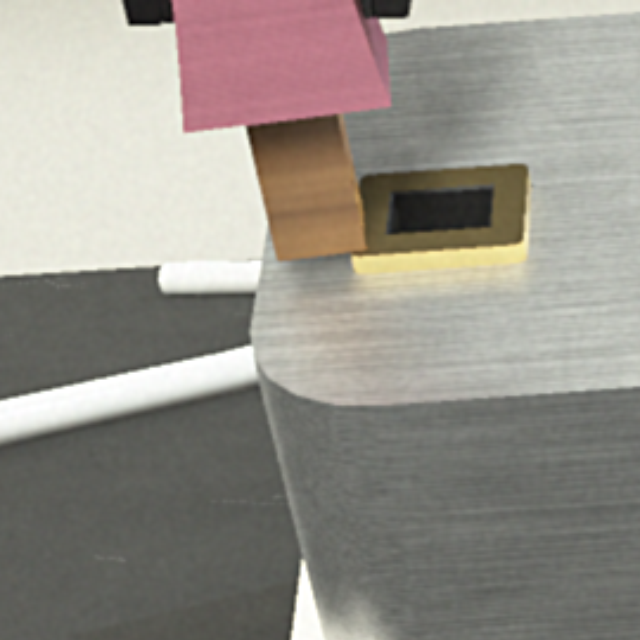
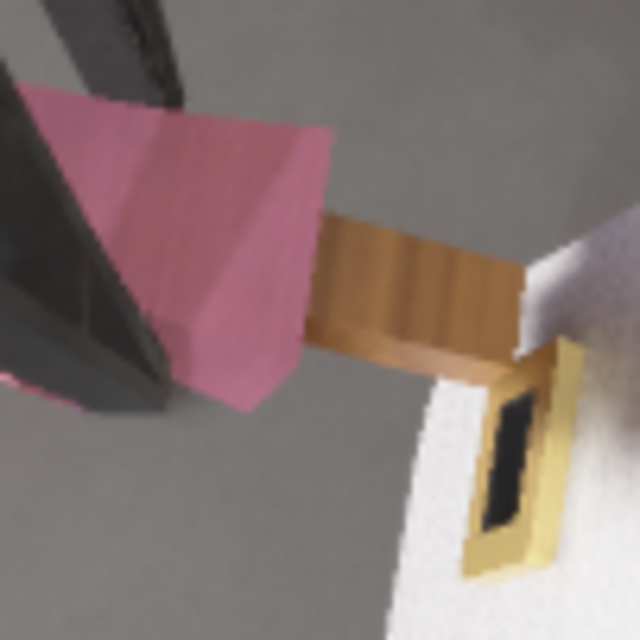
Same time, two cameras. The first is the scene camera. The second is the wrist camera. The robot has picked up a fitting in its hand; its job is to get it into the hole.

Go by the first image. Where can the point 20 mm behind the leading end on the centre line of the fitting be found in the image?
(280, 56)
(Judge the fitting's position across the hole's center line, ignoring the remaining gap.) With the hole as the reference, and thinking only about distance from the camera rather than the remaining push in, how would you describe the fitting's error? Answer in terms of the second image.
Further from the camera than the target
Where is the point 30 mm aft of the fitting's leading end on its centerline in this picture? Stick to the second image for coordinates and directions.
(110, 224)
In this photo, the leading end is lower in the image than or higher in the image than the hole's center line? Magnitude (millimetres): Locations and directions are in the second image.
higher, 9.3 mm
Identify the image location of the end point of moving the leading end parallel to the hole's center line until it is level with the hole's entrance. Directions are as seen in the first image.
(321, 241)
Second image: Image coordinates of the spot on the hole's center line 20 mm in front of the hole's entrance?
(238, 397)
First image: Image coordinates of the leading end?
(321, 240)
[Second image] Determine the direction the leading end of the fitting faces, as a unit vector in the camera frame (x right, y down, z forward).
[0.90, 0.24, 0.37]
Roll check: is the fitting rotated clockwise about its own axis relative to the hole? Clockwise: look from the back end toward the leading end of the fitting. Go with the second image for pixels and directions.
no
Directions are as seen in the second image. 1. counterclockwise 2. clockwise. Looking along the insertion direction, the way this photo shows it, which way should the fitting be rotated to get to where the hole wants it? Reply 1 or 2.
2
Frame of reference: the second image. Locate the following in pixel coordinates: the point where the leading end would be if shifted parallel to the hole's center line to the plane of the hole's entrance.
(509, 329)
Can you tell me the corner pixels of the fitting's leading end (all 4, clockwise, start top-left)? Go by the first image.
(279, 230), (362, 218), (364, 250), (279, 261)
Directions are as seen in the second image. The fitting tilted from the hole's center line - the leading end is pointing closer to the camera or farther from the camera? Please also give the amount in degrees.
0°
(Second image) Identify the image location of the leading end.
(507, 328)
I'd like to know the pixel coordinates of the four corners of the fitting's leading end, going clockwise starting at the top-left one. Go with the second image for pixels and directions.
(500, 291), (526, 269), (515, 367), (488, 387)
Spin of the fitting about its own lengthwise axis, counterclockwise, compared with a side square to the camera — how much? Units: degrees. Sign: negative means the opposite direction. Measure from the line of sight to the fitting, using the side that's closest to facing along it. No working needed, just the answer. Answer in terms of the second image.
23
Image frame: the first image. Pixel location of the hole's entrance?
(440, 209)
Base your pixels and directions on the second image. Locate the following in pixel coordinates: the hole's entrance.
(507, 461)
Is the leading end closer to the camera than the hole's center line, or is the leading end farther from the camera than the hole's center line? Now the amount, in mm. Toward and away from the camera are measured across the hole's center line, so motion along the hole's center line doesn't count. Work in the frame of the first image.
closer, 1.7 mm
